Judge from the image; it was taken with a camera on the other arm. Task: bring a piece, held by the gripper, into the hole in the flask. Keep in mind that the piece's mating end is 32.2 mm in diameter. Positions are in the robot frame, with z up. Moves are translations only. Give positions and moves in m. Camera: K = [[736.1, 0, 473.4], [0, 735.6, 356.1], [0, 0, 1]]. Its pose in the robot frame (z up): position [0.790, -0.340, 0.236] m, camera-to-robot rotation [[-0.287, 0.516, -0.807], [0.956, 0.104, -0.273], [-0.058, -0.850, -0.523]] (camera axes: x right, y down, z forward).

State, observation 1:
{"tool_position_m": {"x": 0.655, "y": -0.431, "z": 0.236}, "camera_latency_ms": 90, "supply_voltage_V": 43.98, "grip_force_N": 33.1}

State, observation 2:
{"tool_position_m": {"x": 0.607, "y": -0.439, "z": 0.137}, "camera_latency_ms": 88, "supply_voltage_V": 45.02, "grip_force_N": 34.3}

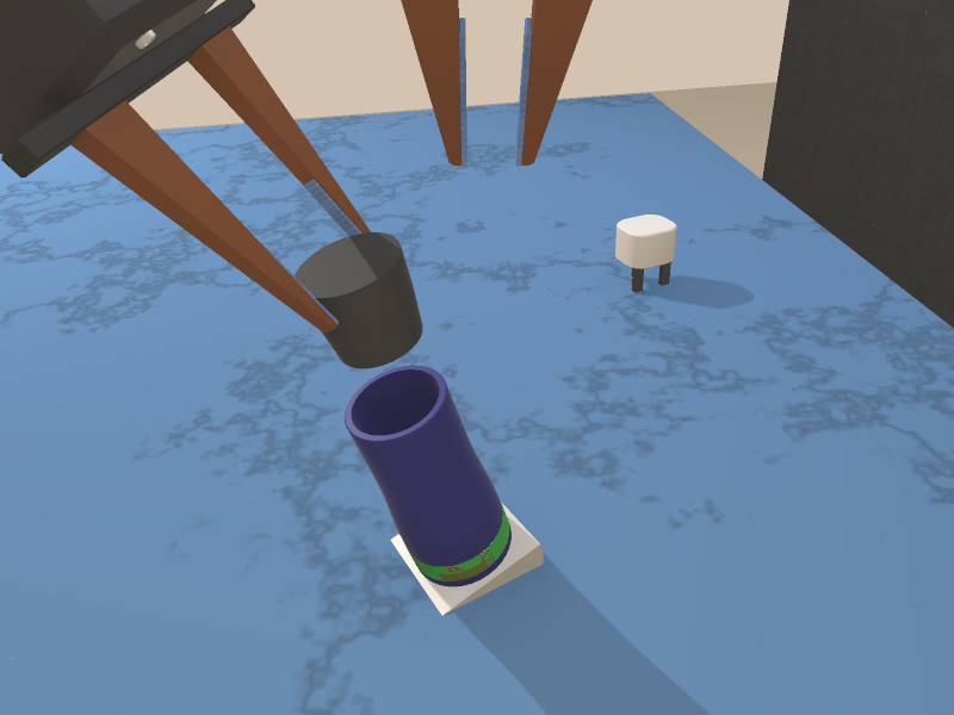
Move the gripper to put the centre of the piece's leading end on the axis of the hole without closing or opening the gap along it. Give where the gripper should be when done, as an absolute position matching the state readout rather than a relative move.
{"x": 0.605, "y": -0.446, "z": 0.136}
